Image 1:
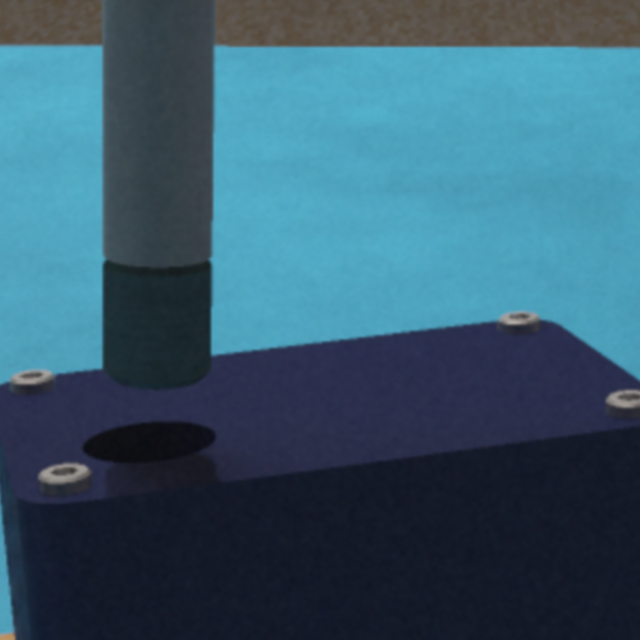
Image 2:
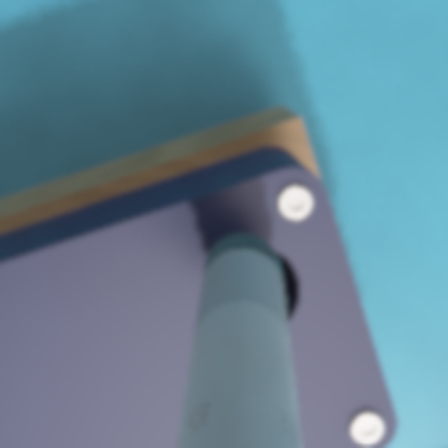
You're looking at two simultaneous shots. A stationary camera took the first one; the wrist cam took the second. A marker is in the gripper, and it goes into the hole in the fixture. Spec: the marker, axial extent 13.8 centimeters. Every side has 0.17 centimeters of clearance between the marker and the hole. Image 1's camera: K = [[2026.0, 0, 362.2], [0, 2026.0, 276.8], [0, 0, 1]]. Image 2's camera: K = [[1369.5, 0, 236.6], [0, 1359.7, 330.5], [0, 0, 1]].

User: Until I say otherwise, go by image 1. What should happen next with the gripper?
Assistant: Tilt the marker's rear end 5° to the left, pivoting on its leading end. Shift the marker 1 mm to the left and 6 mm away from the viewer. Then push it straight in.
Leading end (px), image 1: (157,377)
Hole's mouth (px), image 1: (149,441)
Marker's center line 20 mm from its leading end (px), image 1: (158,198)
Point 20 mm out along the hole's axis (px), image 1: (134,270)
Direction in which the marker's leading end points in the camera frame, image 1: [-0.03, 0.97, 0.23]
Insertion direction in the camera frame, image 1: [0.06, 0.97, 0.23]
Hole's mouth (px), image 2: (253,291)
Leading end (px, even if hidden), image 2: (242,269)
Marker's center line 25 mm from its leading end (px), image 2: (242,305)
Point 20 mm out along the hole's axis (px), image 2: (266,319)
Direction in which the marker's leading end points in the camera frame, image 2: [0.01, -0.24, 0.97]
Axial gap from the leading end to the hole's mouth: 9 mm
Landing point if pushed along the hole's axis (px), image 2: (238,259)
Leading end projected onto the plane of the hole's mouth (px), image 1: (163,456)

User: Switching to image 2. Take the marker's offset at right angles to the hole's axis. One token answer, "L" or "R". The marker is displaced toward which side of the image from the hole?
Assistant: L

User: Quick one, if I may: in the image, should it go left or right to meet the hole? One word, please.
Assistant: right
